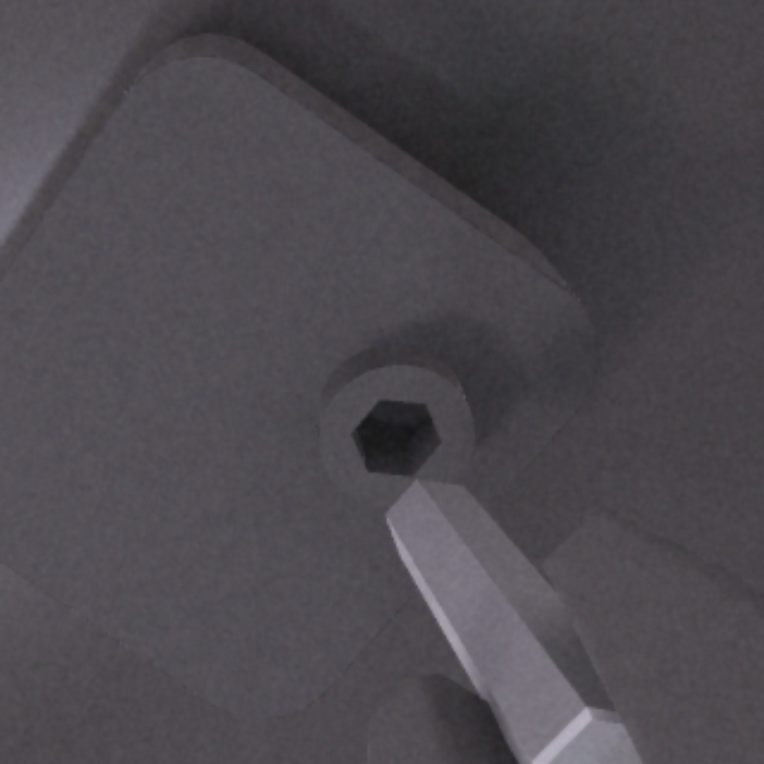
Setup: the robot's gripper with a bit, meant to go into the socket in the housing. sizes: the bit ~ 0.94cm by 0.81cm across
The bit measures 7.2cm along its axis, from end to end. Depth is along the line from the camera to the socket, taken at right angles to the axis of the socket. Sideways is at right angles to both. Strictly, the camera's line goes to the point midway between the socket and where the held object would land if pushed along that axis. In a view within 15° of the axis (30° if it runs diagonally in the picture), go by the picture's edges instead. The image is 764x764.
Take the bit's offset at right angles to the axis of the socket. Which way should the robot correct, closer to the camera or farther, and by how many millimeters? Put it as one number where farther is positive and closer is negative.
-4.9 mm
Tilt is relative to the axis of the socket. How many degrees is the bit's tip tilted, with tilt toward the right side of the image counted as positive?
-5°
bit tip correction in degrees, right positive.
5
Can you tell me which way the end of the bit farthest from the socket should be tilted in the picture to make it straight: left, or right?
Left
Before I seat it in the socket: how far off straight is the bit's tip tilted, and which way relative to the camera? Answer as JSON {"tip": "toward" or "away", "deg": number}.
{"tip": "away", "deg": 6}
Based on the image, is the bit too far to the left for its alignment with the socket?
No
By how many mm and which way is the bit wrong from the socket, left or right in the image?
1.3 mm right
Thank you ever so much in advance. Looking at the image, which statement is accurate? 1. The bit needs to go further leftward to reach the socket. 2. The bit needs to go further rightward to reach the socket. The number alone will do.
1
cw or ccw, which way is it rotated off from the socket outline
cw
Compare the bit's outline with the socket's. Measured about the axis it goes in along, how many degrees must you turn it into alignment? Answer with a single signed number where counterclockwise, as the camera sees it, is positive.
+3 degrees
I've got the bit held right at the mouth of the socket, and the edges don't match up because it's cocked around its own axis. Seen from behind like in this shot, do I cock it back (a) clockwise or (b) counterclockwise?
b
